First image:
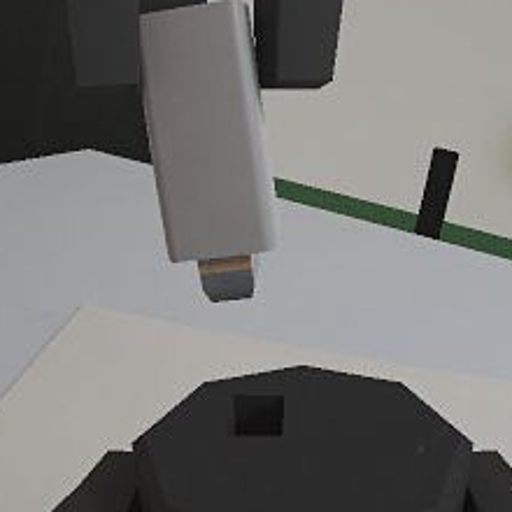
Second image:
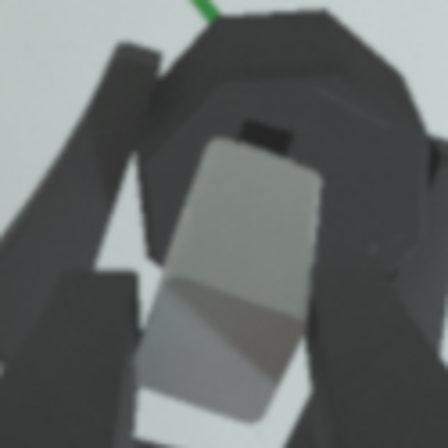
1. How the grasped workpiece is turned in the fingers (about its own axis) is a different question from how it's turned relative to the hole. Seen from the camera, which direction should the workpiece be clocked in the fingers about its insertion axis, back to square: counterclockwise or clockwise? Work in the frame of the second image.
counterclockwise

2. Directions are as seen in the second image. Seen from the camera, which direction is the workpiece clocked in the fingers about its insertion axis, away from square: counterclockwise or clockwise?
clockwise

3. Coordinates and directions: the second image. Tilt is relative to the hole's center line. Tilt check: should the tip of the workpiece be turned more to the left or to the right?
left

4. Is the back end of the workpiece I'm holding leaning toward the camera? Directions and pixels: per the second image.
Yes.

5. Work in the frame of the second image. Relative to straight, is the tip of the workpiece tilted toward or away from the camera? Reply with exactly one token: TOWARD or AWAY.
AWAY

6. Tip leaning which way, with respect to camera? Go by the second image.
Away from the camera.

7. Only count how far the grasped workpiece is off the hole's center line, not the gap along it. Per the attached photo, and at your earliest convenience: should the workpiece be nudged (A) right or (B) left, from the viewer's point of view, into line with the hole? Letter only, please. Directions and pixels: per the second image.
A

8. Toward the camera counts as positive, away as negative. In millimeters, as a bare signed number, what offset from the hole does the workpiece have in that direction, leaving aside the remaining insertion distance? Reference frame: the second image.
5
